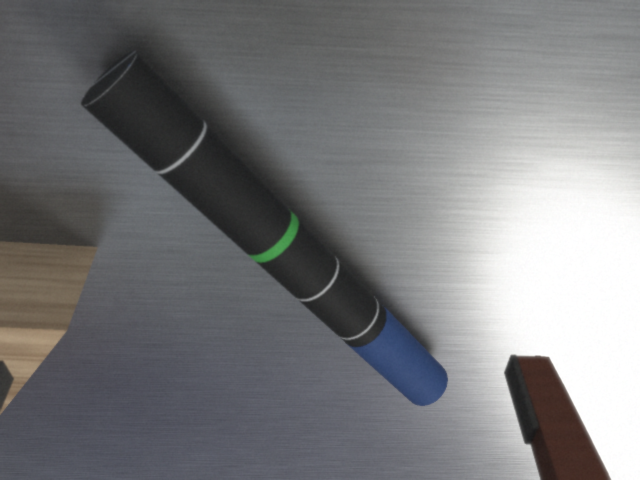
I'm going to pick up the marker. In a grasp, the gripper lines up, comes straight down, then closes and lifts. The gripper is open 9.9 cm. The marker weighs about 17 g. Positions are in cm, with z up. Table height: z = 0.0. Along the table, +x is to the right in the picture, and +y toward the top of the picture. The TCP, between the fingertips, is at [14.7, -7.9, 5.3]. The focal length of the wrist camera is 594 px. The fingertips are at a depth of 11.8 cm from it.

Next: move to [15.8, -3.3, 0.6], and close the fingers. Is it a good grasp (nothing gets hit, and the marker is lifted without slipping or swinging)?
No.

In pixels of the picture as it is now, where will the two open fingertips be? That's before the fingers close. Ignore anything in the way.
[67, 40] and [552, 39]

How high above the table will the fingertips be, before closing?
0.6 cm
